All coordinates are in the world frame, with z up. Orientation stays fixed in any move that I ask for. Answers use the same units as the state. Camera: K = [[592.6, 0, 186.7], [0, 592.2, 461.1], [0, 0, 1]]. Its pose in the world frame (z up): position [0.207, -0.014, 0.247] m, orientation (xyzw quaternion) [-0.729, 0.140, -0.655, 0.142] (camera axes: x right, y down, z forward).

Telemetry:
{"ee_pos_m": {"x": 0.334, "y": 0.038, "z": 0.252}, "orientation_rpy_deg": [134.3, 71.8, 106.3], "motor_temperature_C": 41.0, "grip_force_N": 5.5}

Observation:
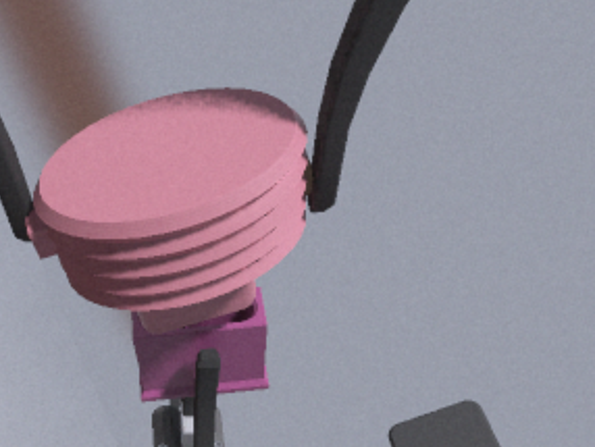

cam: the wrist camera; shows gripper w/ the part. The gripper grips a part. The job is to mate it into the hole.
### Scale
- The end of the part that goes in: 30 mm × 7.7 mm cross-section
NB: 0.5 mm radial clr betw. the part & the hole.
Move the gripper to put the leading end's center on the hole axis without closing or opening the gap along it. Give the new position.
{"x": 0.338, "y": 0.045, "z": 0.253}
